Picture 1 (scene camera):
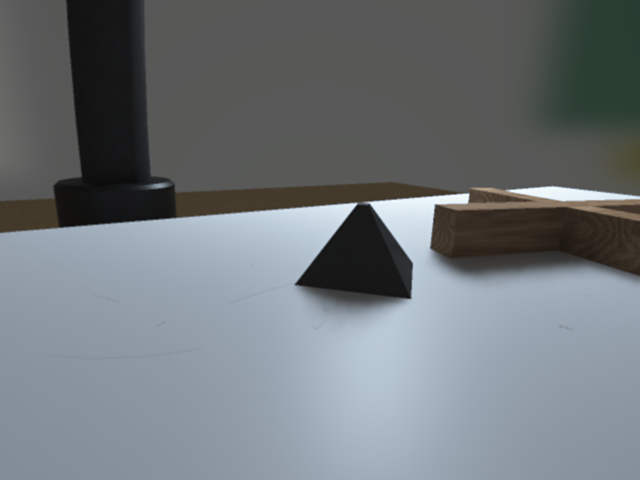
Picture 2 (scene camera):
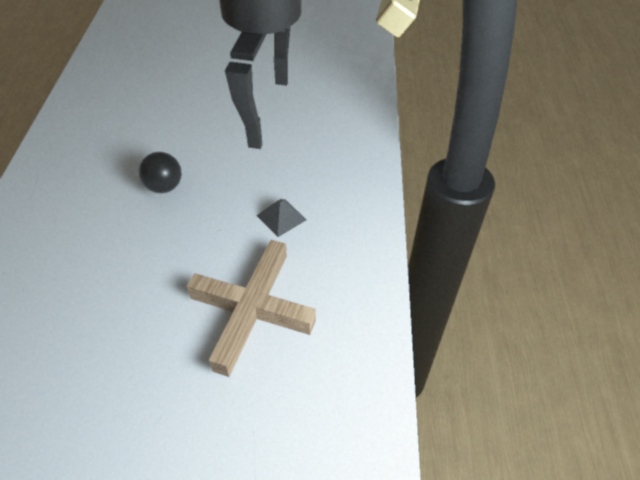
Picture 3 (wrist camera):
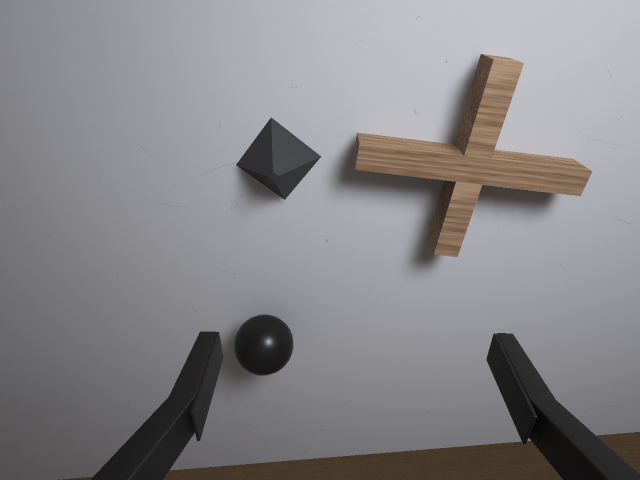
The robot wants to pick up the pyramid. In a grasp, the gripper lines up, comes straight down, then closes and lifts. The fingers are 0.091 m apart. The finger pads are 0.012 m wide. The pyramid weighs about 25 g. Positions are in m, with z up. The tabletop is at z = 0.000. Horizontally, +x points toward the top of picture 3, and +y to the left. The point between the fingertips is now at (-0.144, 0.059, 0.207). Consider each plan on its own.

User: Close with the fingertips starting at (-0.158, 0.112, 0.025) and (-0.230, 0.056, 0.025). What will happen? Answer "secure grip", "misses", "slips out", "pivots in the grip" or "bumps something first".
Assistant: bumps something first

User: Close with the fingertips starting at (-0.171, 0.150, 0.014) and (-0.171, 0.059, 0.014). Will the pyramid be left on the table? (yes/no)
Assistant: yes
